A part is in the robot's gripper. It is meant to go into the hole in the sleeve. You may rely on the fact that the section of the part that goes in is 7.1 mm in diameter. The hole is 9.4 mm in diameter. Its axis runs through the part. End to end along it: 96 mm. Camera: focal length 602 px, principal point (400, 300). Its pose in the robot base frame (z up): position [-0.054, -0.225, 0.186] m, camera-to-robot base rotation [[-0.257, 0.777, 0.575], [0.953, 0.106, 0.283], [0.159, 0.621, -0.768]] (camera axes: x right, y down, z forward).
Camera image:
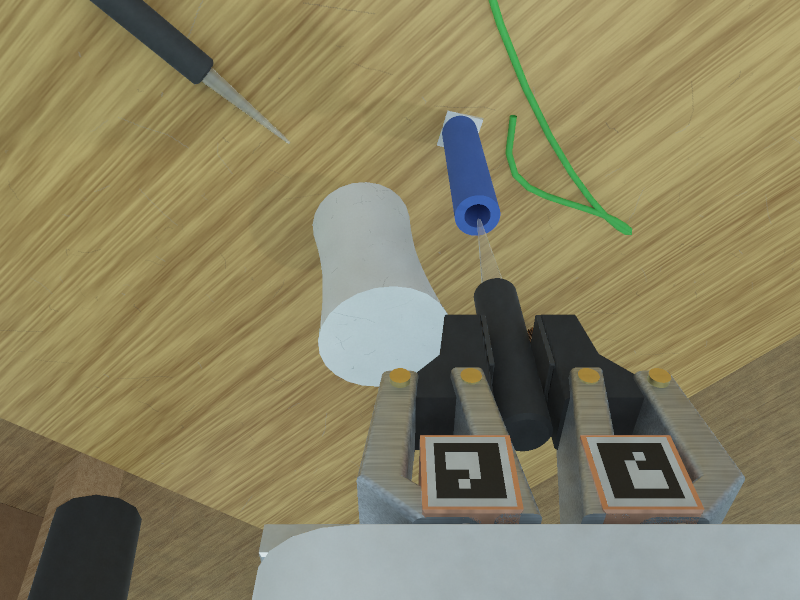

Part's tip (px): (478, 220)
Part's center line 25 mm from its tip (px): (487, 259)
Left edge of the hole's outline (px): (464, 218)
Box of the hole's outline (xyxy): [464, 204, 490, 227]
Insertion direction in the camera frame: [0.00, -0.59, 0.80]
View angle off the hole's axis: 29°
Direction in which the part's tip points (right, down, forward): [0.00, -0.59, 0.80]
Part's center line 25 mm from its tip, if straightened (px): (487, 259)
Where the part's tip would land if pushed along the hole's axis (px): (477, 211)
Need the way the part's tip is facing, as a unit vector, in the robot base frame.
[0.00, 0.16, -0.99]
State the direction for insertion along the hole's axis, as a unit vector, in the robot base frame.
[0.00, 0.16, -0.99]
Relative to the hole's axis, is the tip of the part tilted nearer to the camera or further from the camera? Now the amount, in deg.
0°
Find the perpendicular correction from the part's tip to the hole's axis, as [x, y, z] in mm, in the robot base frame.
[1.6, 0.7, 0.1]
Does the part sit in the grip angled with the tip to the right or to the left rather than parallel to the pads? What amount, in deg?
0°
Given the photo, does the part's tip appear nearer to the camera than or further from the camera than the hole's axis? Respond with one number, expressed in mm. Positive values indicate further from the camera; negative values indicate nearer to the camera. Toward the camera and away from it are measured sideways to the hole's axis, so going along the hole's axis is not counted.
-2
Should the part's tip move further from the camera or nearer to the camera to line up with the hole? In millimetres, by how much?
2 mm further
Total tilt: 0°
